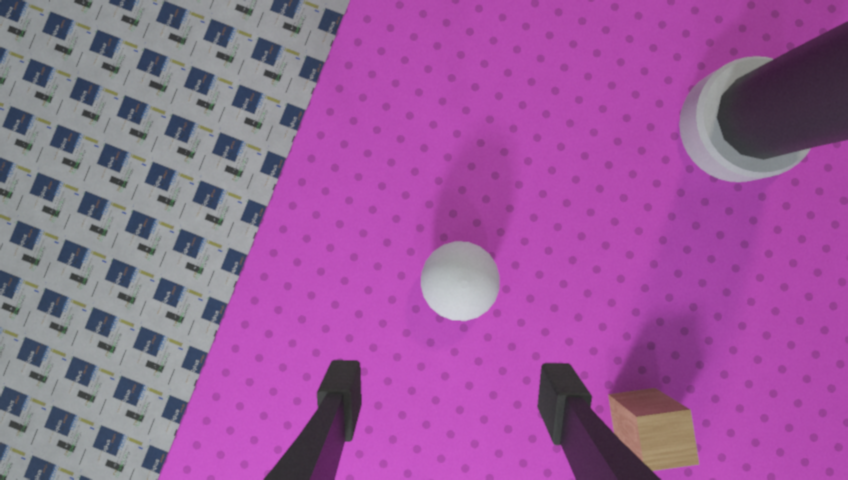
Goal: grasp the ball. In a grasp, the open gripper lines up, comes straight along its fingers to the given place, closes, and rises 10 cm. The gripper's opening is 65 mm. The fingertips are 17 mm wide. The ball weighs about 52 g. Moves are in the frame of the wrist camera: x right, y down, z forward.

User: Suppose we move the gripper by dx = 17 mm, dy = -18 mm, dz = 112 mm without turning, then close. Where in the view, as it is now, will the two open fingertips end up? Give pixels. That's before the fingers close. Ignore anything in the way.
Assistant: (415, 290) and (510, 292)

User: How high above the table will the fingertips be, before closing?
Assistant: 32 mm

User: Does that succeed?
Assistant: Yes.

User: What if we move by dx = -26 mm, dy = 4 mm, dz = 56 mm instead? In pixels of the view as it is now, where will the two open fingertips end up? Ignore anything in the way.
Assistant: (330, 347) and (453, 349)

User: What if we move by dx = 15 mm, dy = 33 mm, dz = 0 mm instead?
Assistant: (402, 472) and (579, 475)
